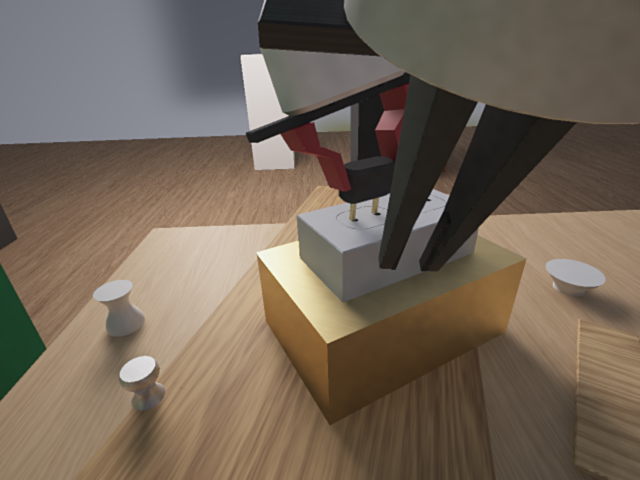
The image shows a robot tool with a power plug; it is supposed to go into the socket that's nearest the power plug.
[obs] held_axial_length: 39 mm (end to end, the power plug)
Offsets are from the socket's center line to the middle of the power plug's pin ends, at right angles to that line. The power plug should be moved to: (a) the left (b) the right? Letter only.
b

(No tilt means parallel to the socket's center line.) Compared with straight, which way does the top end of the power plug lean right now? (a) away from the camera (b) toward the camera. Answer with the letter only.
b

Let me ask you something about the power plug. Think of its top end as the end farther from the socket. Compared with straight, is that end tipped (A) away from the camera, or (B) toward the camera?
B

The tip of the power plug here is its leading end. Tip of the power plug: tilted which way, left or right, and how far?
3.6° to the left
